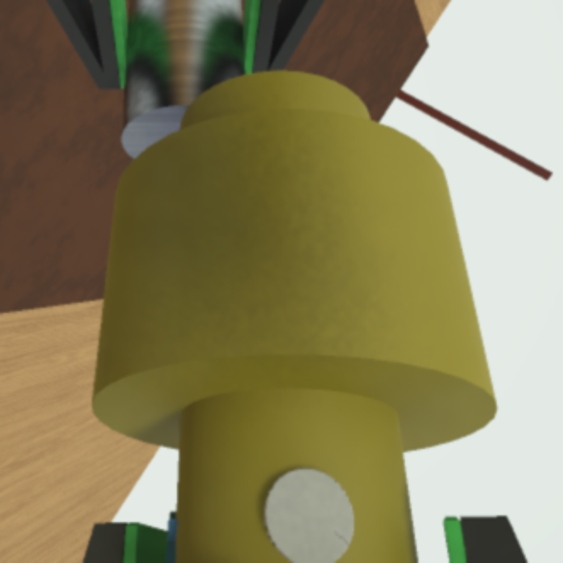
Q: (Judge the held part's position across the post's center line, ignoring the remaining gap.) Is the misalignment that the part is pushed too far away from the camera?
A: No
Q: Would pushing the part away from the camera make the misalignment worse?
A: No
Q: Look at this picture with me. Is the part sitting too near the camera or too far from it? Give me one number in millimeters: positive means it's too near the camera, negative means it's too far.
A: +6.3 mm
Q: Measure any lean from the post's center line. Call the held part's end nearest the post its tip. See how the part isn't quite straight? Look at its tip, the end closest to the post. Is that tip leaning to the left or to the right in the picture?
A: Right
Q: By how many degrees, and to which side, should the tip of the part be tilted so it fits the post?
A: 2° to the left
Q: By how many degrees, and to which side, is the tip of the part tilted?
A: 2° to the right
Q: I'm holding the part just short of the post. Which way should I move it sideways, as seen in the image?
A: Left.
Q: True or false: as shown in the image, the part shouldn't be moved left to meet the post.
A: False
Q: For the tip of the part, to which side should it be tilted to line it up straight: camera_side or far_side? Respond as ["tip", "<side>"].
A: ["tip", "camera_side"]
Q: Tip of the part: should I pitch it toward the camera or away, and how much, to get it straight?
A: Toward, 5°
